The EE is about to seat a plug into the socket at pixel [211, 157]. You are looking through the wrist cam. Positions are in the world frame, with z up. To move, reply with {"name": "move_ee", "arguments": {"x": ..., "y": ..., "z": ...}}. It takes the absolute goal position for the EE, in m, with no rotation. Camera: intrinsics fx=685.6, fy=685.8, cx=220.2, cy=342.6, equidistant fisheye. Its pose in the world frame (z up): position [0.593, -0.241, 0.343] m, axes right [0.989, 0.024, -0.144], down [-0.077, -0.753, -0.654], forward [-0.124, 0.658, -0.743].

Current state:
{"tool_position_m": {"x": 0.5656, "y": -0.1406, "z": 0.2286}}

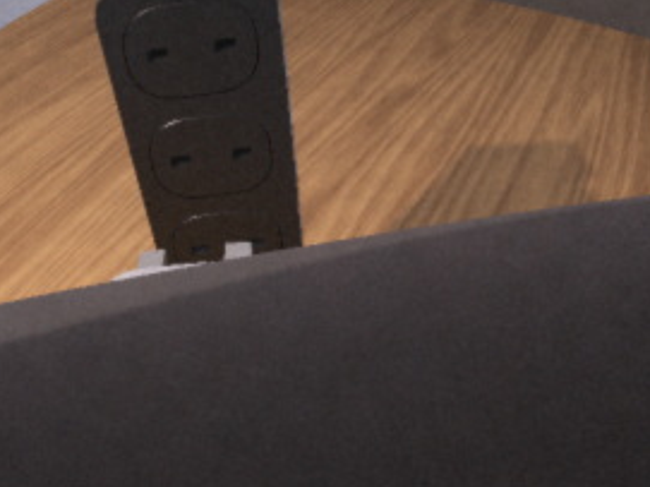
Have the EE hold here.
{"name": "move_ee", "arguments": {"x": 0.5656, "y": -0.1406, "z": 0.2286}}
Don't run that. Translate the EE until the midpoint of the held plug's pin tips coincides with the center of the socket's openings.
{"name": "move_ee", "arguments": {"x": 0.5639, "y": -0.0667, "z": 0.2088}}
